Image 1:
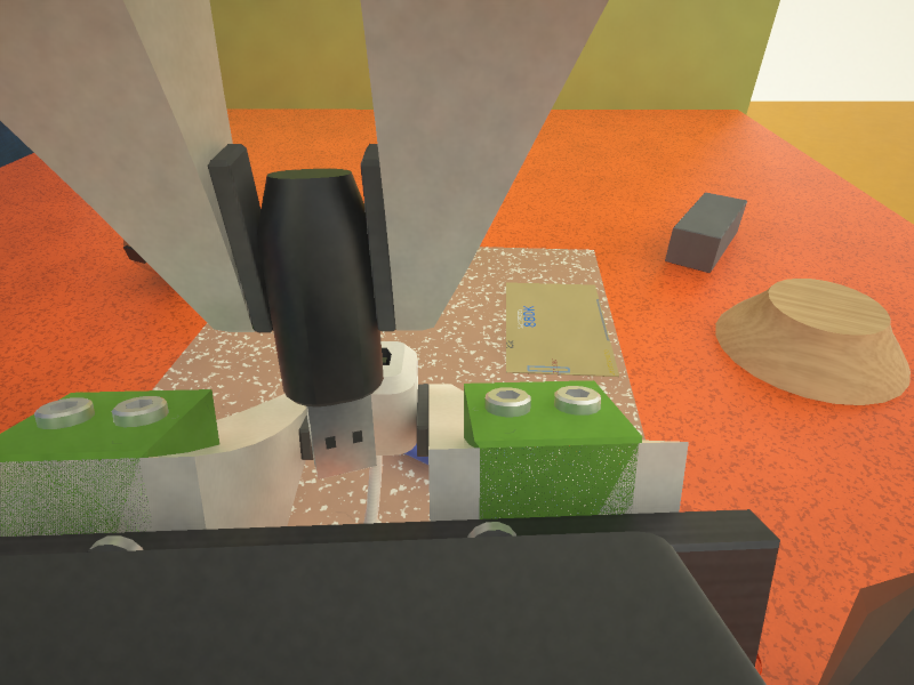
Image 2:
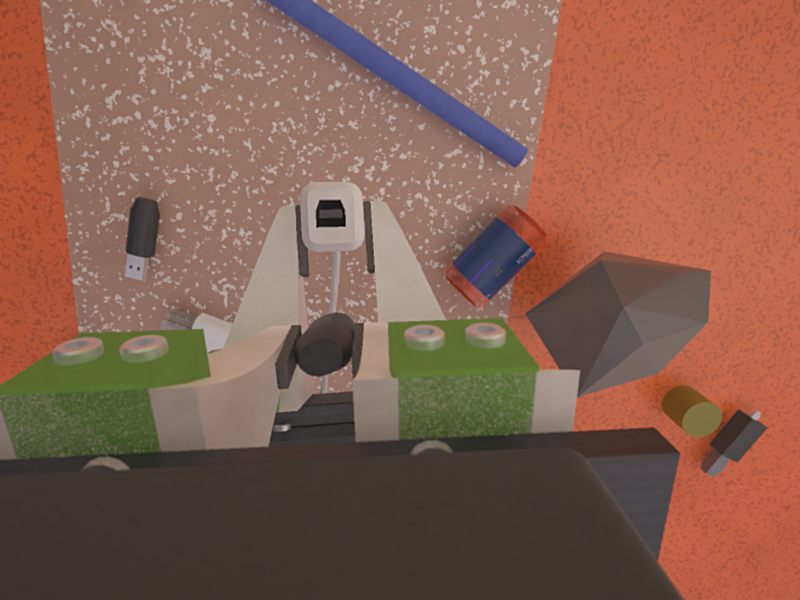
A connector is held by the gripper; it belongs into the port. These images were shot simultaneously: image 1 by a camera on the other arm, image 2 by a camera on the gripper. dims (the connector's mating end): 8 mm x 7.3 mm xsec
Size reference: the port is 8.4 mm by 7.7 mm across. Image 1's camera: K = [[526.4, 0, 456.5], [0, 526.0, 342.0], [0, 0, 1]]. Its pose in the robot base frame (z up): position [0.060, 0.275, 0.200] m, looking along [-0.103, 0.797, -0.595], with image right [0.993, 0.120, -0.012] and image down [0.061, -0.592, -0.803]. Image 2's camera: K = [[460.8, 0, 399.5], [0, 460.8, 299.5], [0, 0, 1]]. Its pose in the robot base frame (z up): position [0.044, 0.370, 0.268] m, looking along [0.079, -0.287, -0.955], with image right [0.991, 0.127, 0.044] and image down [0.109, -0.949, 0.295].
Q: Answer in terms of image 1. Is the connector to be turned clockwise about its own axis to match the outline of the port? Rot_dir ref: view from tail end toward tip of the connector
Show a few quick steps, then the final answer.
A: Across its tip, its midline runs from [314, 464] to [371, 451]
Matched to the port, that would run from [314, 458] to [371, 457]
So it's rolled about 20° anticlockwise
Final answer: Yes
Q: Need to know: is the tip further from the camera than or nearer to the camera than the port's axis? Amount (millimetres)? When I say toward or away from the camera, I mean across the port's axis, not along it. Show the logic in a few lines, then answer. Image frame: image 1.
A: Tip at [343, 458], port at [369, 356]
Gap along the axis ≈ 0.1 mm
Pushed straight in, it lands at [343, 459]
Its miss has a component of 96.6 px nearer to the camera
Scale that way ≈ 3.09 px/mm
Offset = 96.6 / 3.09 = 31.3 mm
Final answer: Nearer, 31.3 mm
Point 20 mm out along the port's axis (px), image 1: [361, 257]
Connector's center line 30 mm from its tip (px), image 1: [319, 252]
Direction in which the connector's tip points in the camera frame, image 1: [0.00, 0.90, 0.44]
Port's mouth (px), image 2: [330, 213]
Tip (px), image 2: [336, 325]
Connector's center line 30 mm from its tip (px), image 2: [325, 348]
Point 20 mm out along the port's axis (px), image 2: [322, 207]
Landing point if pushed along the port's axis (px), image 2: [336, 325]
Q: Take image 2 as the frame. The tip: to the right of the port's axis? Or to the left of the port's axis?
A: Right
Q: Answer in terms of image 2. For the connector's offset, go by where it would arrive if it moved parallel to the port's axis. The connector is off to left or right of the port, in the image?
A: Right
